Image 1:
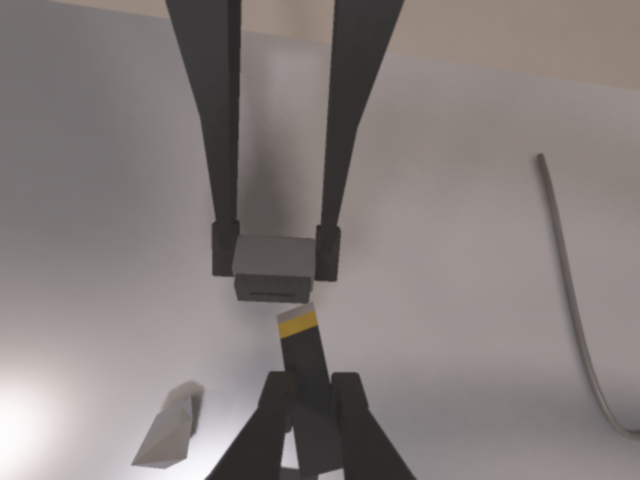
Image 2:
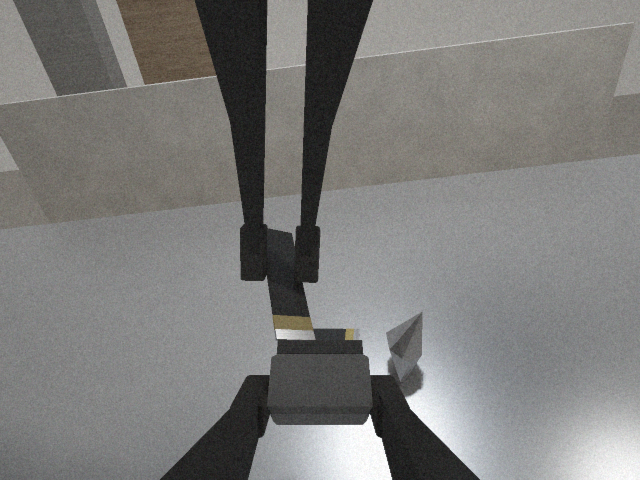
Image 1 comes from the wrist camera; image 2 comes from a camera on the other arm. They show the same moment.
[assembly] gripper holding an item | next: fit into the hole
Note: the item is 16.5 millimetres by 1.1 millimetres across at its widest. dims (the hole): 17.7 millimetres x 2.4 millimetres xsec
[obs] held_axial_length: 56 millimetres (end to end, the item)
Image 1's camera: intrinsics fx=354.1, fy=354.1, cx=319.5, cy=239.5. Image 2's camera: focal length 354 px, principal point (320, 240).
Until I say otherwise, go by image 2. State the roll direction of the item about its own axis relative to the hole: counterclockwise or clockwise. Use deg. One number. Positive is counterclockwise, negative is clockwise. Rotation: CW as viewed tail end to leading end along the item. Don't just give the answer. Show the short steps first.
Across its leading end, its midline runs from (276, 339) to (314, 340)
Matched to the hole, that would run from (274, 344) to (317, 335)
So it's rolled about 29° counterclockwise
Answer: 29

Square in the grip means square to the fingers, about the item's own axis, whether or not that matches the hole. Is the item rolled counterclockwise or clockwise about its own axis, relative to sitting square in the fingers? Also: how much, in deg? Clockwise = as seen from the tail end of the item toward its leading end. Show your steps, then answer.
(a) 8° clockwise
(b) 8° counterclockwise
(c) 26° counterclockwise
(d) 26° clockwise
Across its leading end, its midline runs from (276, 339) to (314, 340)
Square in the fingers, that would run from (274, 344) to (317, 336)
So it's rolled about 26° counterclockwise
Answer: c

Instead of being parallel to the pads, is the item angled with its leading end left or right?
right

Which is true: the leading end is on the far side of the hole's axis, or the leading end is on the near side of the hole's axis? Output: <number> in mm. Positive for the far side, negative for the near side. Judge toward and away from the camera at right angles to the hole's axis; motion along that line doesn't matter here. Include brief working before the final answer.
Image 2: leading end at (296, 340), hole at (319, 348)
Image 1: leading end at (294, 308), hole at (272, 294)
Let g be the gap along the axis, d the offset away from image 2's camera, and s the offset to the right in image 2
s ≈ -8.9 mm
In image 2 it looks 2.9 mm out along the axis: 0.92 g - 0.39 d - 0.01 s = 2.9
In image 1 it looks 4.9 mm out along the axis: 0.9 g + 0.44 d + 0.05 s = 4.9
Solving: g = 4.4 mm, d = 3.2 mm
Answer: 3.2

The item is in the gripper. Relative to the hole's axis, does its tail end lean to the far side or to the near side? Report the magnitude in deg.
0°

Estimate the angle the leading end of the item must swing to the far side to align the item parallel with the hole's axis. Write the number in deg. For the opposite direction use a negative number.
0

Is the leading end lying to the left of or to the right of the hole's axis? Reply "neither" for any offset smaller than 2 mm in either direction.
left

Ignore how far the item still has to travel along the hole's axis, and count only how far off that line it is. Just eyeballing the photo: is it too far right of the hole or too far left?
It's too far left.

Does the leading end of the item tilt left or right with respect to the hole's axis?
right

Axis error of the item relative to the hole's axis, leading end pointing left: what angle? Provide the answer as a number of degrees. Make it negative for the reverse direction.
-12
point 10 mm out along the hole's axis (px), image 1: (270, 318)
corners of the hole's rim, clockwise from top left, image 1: (250, 292), (295, 294), (295, 297), (250, 295)
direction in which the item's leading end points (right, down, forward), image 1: [-0.20, -0.80, 0.56]
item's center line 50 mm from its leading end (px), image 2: (278, 240)
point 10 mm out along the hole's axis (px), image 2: (320, 323)
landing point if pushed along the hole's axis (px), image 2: (295, 351)
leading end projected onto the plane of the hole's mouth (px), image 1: (295, 298)
